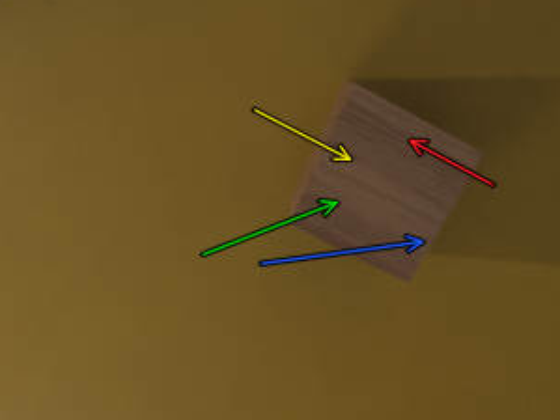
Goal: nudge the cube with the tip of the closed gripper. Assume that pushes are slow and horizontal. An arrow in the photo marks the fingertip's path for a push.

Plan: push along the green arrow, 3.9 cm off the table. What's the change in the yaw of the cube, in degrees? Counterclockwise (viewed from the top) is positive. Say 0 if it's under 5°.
0
